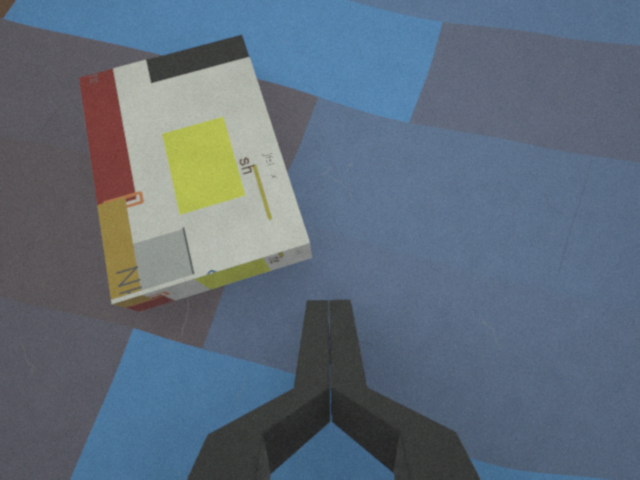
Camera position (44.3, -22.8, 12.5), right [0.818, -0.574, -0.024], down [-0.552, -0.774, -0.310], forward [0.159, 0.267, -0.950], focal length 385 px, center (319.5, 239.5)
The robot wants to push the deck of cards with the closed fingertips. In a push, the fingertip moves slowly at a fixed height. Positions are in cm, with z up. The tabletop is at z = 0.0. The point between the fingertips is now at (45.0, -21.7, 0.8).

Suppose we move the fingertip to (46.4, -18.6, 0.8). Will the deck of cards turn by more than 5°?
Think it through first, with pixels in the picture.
The push goes from (328, 317) to (307, 214).
In the picture, it goes mostly up.
The center of mass is at (193, 165).
The push's line passes right of the center of mass.
Pushing up, right of the center of mass, turns it counterclockwise.
Answer: Yes
